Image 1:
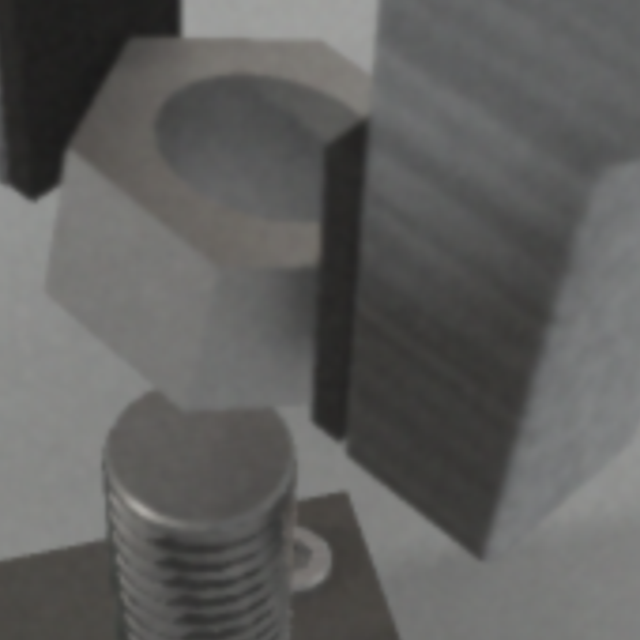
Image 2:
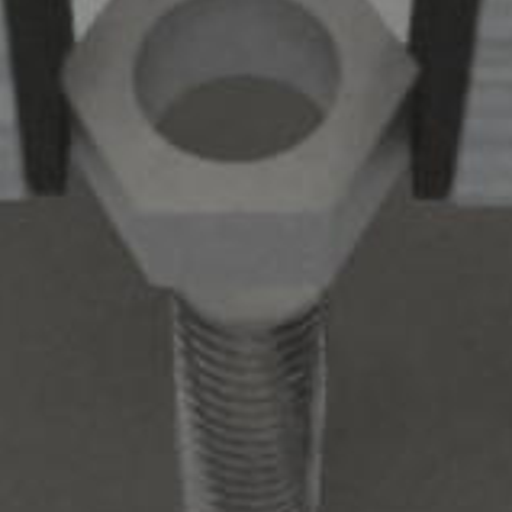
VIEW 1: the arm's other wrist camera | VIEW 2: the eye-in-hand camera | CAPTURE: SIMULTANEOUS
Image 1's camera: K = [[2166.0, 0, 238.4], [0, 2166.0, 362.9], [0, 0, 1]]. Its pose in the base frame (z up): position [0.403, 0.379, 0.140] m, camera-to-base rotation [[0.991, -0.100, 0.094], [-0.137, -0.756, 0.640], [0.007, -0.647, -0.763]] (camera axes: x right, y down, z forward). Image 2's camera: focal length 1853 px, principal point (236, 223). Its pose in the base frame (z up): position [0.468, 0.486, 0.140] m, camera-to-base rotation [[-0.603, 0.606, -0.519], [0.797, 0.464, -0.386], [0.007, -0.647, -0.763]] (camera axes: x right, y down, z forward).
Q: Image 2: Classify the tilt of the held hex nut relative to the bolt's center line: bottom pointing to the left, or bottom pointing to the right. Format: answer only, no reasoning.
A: right

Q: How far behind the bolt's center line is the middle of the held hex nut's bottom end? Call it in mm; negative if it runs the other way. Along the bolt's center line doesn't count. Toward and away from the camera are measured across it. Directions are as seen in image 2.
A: -1.8

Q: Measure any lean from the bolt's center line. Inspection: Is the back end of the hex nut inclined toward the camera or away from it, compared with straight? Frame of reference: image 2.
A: The back end is inclined 13° toward the camera.

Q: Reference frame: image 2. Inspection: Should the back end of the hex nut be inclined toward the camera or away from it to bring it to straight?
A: The back end should be inclined 13° away from the camera.
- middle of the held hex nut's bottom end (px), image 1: (236, 290)
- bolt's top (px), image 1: (199, 449)
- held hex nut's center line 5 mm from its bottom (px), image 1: (257, 207)
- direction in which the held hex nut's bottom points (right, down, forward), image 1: [-0.19, 0.72, 0.66]
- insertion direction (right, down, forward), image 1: [-0.01, 0.65, 0.76]
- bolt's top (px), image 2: (252, 259)
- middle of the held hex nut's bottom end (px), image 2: (242, 156)
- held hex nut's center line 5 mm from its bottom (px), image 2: (239, 108)
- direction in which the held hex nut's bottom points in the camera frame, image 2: [0.03, 0.47, 0.88]
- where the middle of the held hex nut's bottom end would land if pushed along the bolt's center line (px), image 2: (240, 282)
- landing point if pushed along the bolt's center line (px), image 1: (235, 437)
